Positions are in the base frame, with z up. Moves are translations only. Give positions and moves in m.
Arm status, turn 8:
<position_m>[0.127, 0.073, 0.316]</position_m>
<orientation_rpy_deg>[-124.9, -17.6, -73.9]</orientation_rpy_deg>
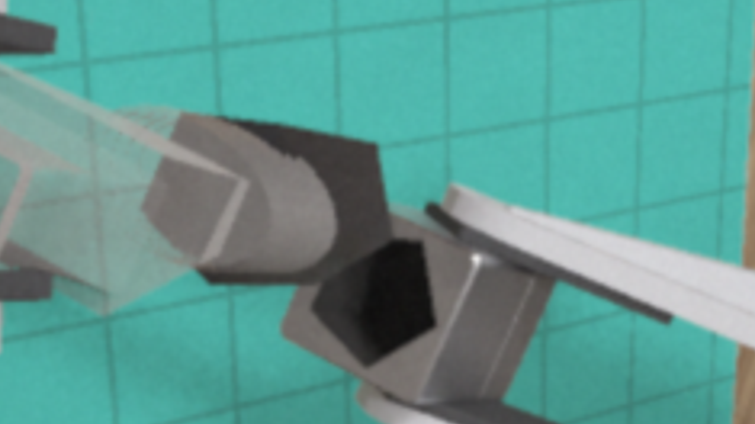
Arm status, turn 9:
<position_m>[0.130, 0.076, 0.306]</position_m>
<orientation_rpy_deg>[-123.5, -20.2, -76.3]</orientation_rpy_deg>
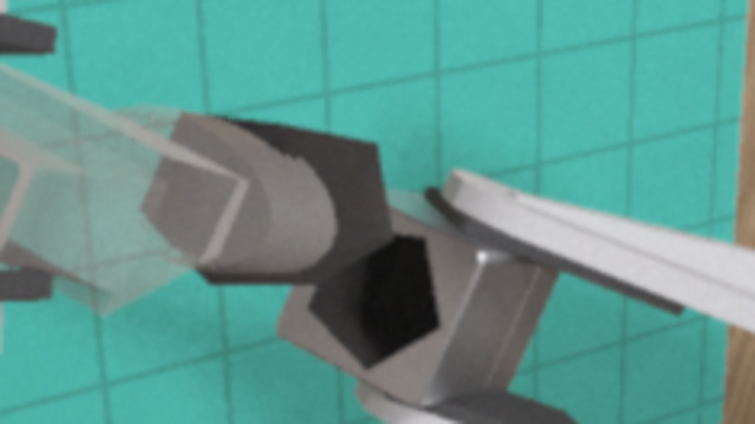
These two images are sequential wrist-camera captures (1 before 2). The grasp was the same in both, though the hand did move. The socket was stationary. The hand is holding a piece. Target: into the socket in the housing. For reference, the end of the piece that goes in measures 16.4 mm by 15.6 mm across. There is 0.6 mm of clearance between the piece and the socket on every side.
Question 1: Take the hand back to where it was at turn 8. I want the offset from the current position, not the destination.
[-0.003, -0.003, 0.010]

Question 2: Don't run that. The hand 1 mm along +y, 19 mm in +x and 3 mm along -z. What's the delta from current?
[0.019, 0.001, -0.003]

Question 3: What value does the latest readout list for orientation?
[-123.5, -20.2, -76.3]
